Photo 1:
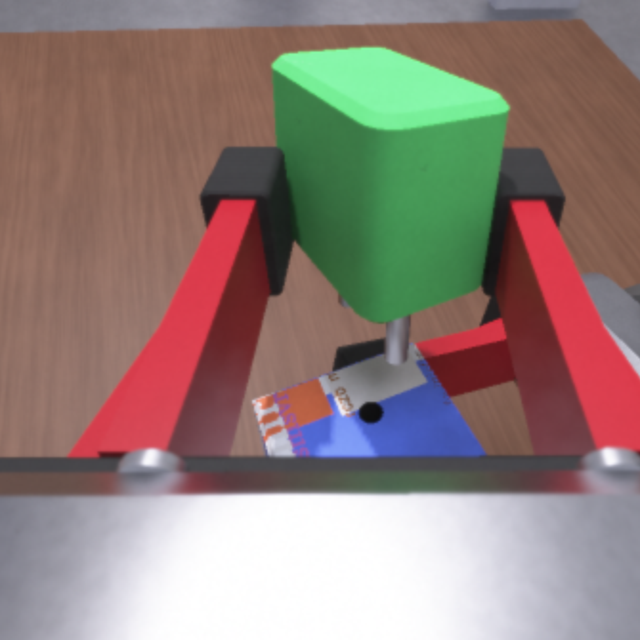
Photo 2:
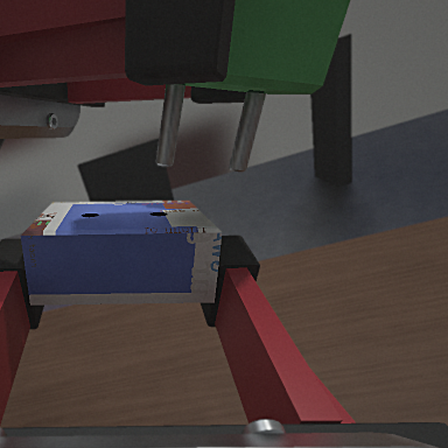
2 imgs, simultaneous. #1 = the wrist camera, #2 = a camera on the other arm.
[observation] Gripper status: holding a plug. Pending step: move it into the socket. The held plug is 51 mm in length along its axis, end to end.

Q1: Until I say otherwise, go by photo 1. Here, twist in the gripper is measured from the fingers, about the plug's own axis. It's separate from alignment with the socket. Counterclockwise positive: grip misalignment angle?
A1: +31.0°
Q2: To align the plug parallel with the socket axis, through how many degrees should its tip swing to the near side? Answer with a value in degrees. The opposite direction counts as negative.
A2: -7.4
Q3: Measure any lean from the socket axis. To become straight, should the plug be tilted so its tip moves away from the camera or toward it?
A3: It should be tilted so its tip moves away from the camera.
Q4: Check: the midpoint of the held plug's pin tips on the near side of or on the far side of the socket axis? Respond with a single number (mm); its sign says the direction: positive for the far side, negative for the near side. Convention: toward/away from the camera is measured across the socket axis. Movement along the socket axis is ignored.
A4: +19.3
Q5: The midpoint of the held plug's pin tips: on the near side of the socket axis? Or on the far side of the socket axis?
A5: far side
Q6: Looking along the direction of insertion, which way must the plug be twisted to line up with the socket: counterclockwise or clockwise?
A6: clockwise
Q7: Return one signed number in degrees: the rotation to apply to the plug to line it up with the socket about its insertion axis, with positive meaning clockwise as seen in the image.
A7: 6.0
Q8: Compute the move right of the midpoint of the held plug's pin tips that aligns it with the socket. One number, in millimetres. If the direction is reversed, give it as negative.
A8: +4.3
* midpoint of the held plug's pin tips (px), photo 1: [370, 328]
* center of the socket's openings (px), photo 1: [391, 453]
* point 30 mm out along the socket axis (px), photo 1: [395, 345]
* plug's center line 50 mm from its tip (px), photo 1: [380, 80]
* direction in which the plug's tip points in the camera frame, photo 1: [-0.05, 0.88, 0.48]
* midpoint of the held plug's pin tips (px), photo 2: [201, 167]
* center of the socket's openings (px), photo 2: [124, 214]
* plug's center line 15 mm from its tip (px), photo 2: [214, 99]
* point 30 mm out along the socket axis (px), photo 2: [123, 90]
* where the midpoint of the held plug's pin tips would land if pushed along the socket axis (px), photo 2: [197, 217]
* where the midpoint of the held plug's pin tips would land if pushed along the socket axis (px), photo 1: [370, 368]
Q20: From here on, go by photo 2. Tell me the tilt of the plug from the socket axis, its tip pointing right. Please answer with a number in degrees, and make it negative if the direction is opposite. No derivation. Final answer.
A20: -6.4
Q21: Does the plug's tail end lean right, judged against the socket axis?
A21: yes
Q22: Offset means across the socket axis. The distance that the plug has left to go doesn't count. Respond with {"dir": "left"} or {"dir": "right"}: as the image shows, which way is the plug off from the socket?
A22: {"dir": "right"}
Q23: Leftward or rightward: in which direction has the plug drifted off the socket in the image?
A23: Rightward
